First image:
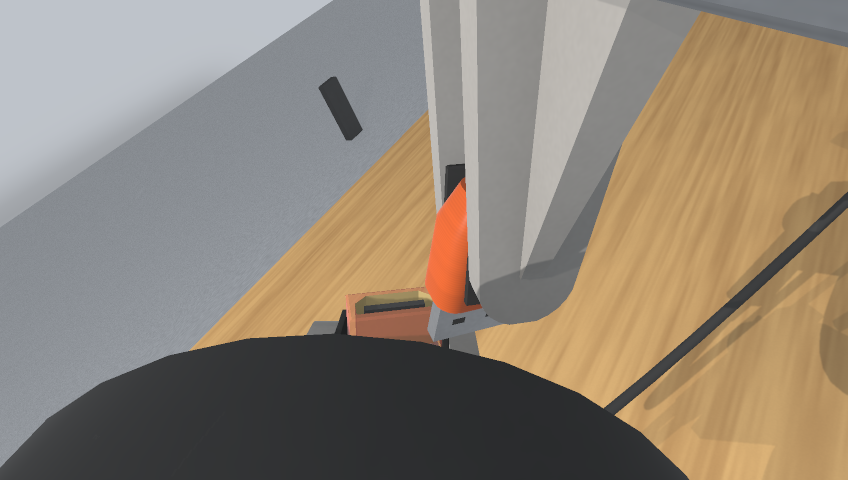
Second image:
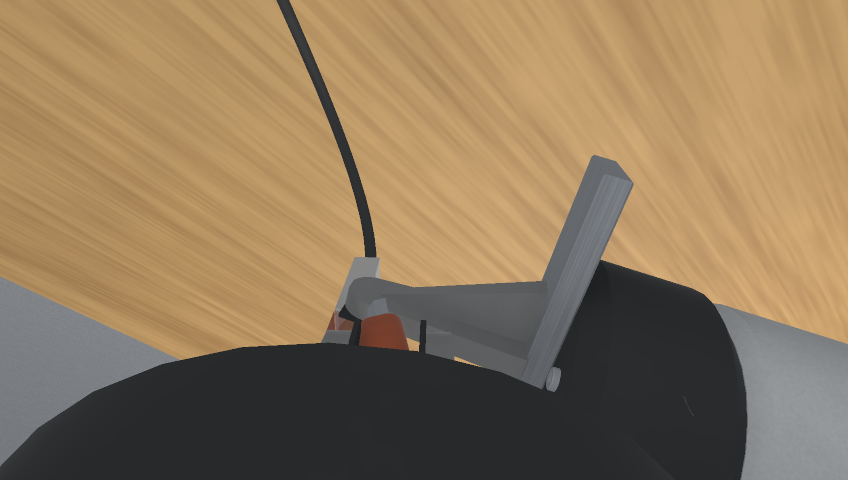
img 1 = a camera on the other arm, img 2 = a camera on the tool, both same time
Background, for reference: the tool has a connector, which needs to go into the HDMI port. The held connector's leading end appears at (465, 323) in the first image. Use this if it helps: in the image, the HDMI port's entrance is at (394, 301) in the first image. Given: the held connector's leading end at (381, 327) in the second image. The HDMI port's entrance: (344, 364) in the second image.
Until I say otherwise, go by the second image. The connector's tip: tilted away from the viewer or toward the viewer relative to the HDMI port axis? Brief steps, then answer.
Tip at (381, 327)
10 mm back along its center line: (385, 350)
If it were straight, that would be at (376, 352)
The difference has a component of 3.6 px toward the viewer
At about 4.12 px/mm, that's 3.6 / 4.12 = 0.9 mm
Its back end leans asin(0.9 / 10) = 5° that way, so its tip points away from the viewer
Answer: away
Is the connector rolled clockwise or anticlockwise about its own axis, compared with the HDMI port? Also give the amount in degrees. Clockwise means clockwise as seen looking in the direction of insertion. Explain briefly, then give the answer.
Across its tip, its midline runs from (371, 329) to (391, 325)
Matched to the HDMI port, that would run from (371, 327) to (391, 326)
So it's rolled about 11° anticlockwise
Answer: 11 degrees anticlockwise
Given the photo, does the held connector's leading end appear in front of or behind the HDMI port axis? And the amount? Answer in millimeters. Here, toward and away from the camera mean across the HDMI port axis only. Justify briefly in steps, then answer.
The second image: tip at (381, 327), HDMI port at (344, 364)
The first image: tip at (465, 323), HDMI port at (394, 301)
Let g be the gap along the axis, d the offset away from the second image's camera, and s the offset to the right in the second image
s ≈ 6.2 mm
In the second image it looks -9.9 mm out along the axis: 0.59 g + 0.81 d - 0.03 s = -9.9
In the first image it looks -3.7 mm out along the axis: 0.78 g + 0.03 d - 0.62 s = -3.7
Solving: g = 0.7 mm, d = -12.5 mm
Answer: 12.5 mm in front
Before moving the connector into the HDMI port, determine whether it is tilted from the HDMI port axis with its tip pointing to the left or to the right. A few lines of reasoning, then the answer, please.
Tip at (381, 327)
10 mm back along its center line: (385, 350)
If it were straight, that would be at (376, 352)
The difference has a component of 8.0 px to the right
At about 4.83 px/mm, that's 8.0 / 4.83 = 1.7 mm
Its back end leans asin(1.7 / 10) = 10° that way, so its tip points to the left
Answer: left
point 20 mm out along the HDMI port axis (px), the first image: (395, 205)
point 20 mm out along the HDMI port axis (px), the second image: (327, 423)
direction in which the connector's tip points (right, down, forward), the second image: [-0.16, -0.32, 0.94]
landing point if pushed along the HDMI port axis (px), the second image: (381, 325)
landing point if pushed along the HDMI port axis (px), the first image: (464, 326)
